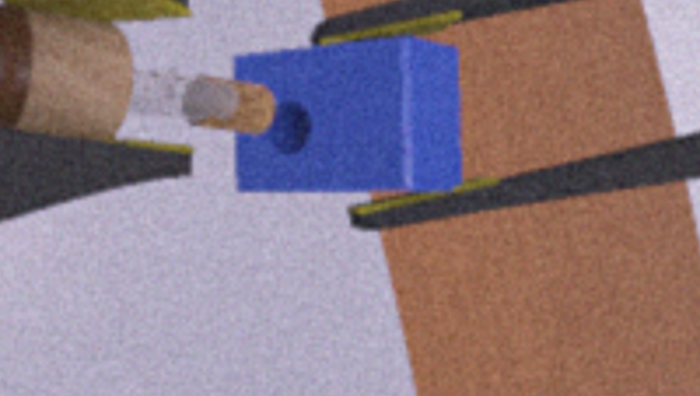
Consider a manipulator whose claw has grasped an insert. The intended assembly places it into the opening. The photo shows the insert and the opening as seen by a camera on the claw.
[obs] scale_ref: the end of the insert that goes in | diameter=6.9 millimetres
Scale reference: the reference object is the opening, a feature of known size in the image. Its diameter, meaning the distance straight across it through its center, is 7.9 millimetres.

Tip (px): (259, 109)
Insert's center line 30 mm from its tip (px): (69, 82)
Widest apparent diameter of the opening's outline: 54 px
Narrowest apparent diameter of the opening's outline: 44 px
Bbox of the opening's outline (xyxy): [266, 100, 310, 154]
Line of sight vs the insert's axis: 52.4 degrees
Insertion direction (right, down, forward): [0.69, -0.01, 0.73]
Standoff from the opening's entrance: 8.7 mm
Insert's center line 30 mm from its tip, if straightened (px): (109, 98)
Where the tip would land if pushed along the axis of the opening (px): (295, 112)

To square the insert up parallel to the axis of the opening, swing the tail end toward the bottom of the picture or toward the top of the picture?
Down

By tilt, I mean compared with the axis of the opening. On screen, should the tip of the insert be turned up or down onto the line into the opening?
up

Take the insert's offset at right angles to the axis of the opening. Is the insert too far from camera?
No

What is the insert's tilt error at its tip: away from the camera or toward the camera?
The tip is off by 16.0° toward the camera.

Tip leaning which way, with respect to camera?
Toward the camera.
